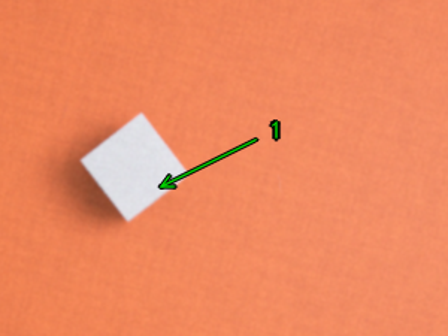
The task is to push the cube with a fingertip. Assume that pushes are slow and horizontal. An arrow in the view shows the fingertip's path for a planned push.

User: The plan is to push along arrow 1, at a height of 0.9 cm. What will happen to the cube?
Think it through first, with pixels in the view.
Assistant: The push goes from (256, 139) to (161, 186).
In the view, it goes mostly left.
The center of mass is at (134, 171).
The push's line passes below the center of mass.
Pushing left, below the center of mass, turns it clockwise.
Answer: It slides, and turns clockwise by about 35° (seen from above).
